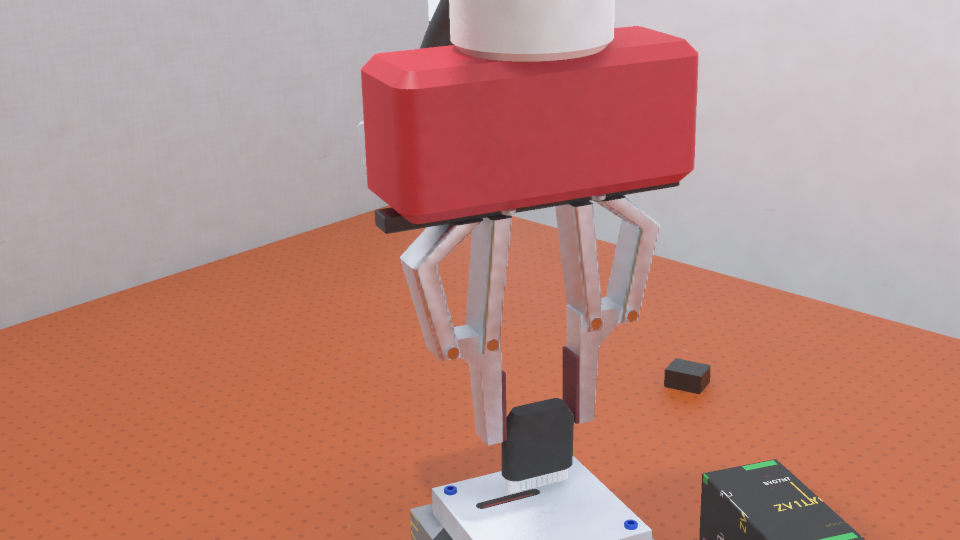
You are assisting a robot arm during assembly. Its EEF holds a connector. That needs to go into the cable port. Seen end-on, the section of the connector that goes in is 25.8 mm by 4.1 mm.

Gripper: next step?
Tilt the connector's top 3° to the far side, pivoting on its lower end. Shift the connector 10.9 mm left and 4.8 mm to the near side. Then slide it straight in.

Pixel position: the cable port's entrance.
(508, 498)

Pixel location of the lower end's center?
(536, 483)

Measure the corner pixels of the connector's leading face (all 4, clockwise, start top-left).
(504, 488), (563, 473), (568, 479), (509, 494)

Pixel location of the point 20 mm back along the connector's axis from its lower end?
(537, 438)

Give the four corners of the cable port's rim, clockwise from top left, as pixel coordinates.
(474, 503), (536, 487), (541, 493), (479, 509)

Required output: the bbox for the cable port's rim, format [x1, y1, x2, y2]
[474, 487, 541, 509]

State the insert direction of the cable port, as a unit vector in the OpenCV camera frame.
[0.02, 0.94, 0.35]

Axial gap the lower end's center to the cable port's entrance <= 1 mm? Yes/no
No

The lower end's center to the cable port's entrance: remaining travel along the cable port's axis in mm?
3.4 mm

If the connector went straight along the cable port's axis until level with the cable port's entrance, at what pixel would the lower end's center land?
(536, 491)
